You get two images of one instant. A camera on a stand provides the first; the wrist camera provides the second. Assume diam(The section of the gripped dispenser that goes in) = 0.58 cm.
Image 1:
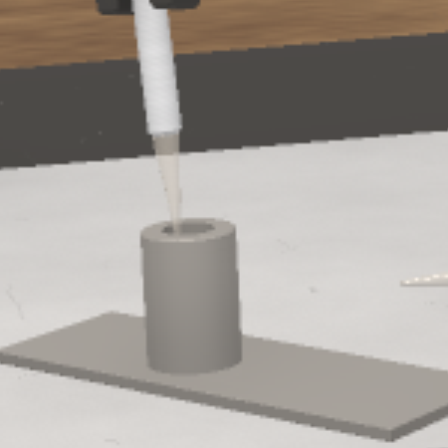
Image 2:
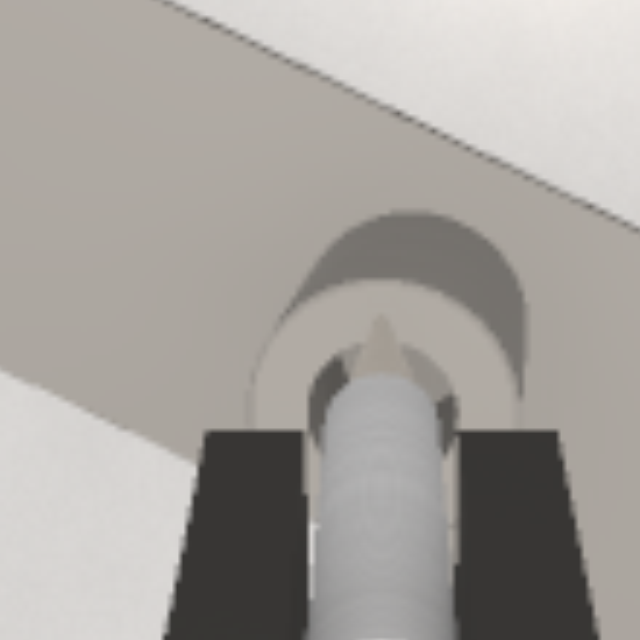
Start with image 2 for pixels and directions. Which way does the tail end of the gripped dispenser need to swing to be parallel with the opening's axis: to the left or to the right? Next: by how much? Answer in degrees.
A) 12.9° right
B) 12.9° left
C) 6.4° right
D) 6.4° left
D
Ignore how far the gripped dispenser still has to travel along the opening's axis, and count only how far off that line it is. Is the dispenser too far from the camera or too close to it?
Too close to the camera, by 7 mm.
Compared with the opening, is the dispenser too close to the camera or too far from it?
Too close
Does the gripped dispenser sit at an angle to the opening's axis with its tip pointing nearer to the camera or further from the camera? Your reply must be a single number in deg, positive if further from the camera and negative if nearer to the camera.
-1.8
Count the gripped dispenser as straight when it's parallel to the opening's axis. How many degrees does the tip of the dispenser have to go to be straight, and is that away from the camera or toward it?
1.8°, away from the camera
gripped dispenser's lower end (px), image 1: (177, 233)
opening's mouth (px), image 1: (188, 228)
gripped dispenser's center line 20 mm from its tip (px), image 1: (166, 140)
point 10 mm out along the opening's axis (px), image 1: (185, 183)
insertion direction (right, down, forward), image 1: [0.04, 0.99, 0.11]
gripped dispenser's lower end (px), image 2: (381, 322)
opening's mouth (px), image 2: (382, 414)
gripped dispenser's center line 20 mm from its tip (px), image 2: (381, 416)
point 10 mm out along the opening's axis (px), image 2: (368, 454)
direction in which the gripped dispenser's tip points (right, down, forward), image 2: [0.00, -0.27, 0.96]
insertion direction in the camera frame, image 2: [0.09, -0.20, 0.98]
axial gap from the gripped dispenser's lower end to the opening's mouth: 1 mm
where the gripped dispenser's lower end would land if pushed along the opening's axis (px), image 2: (382, 320)
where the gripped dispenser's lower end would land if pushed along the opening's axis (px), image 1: (177, 236)
